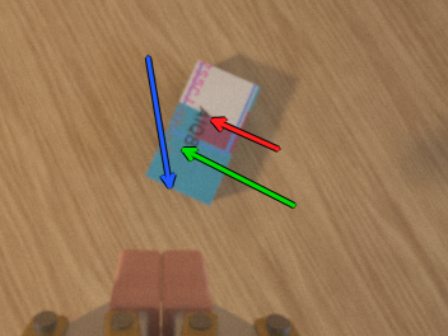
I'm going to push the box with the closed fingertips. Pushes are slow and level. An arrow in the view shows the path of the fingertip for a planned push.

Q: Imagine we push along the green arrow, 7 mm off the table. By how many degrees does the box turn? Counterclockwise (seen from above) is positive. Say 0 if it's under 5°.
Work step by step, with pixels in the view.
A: The push goes from [293, 205] to [184, 149].
In the view, it goes mostly left.
The center of mass is at [201, 133].
The push's line passes below the center of mass.
Pushing left, below the center of mass, turns it clockwise.
Answer: -46
